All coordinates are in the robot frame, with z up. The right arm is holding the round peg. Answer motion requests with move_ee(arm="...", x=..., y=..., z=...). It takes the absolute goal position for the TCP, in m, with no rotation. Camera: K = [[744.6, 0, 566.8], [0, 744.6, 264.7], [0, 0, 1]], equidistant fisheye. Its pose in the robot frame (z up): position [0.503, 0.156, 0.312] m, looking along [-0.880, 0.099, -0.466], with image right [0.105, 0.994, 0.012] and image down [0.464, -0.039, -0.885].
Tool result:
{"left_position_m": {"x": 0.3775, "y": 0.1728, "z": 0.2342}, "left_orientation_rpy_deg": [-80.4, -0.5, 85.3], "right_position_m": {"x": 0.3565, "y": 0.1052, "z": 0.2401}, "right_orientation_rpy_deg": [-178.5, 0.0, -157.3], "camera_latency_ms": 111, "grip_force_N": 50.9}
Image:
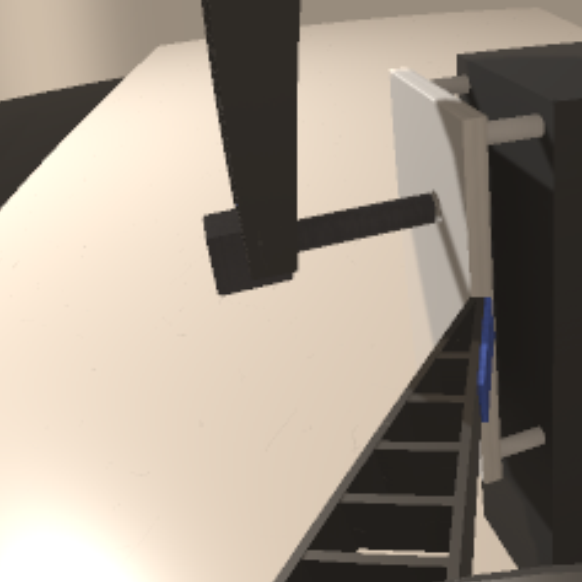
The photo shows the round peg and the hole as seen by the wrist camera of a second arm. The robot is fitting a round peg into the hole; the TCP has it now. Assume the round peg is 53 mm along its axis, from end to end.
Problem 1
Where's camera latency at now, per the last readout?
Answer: 111 ms
